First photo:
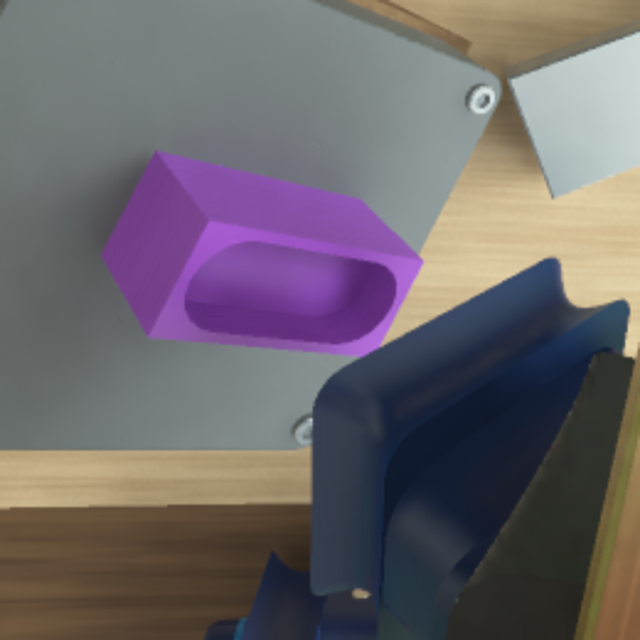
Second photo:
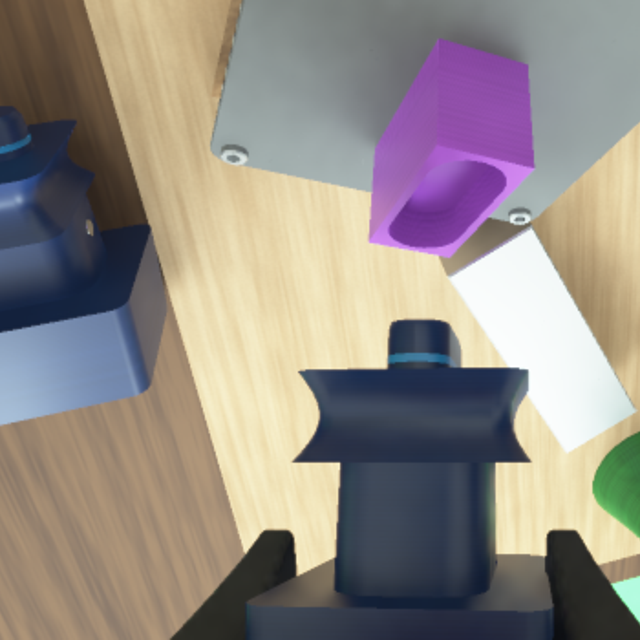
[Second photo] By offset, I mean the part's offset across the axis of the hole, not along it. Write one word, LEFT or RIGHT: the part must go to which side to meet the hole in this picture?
RIGHT
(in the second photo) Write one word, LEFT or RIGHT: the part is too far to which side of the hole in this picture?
LEFT
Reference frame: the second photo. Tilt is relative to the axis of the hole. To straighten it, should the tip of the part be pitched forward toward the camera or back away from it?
The tip should be pitched back away from the camera.
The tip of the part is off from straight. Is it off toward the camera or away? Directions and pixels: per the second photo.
toward
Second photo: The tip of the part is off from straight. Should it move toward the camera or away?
away
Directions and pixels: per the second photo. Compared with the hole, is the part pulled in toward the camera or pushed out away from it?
Pushed out
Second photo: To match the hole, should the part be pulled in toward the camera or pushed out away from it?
Pulled in
